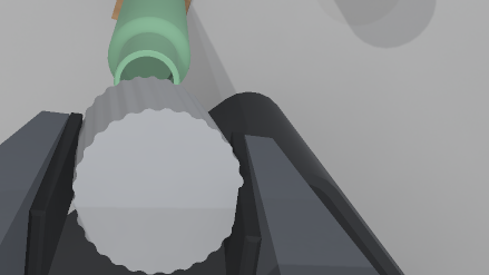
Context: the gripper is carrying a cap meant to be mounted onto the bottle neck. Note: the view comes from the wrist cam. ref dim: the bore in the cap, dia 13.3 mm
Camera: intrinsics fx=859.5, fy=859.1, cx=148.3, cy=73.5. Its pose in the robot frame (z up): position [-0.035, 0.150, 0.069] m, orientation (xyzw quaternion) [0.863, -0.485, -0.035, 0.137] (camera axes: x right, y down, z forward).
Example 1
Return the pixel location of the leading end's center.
[145, 144]

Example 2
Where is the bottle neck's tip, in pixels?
[146, 82]

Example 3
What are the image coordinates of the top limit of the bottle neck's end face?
[146, 50]

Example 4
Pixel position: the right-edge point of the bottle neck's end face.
[179, 82]

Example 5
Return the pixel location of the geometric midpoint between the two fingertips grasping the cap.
[152, 159]

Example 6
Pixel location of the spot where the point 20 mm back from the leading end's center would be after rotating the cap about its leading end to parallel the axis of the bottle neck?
[141, 201]

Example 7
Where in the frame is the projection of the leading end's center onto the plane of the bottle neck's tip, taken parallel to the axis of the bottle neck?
[150, 81]

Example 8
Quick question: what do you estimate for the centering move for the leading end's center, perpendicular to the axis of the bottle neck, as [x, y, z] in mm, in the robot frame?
[-0.5, 0.5, -0.1]

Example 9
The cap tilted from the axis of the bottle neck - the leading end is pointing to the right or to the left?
Left

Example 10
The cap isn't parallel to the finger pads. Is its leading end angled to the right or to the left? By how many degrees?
Left, 5 degrees

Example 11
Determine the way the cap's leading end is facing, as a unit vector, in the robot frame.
[-0.10, -0.08, -0.99]

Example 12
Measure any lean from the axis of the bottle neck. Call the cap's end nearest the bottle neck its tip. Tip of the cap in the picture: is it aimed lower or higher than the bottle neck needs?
lower

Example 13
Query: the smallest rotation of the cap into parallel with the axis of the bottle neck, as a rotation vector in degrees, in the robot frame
[-1, -7, 1]

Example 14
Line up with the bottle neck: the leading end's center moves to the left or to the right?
Left

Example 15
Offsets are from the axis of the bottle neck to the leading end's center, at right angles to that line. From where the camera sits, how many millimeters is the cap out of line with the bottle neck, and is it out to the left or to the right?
0.7 mm, to the right
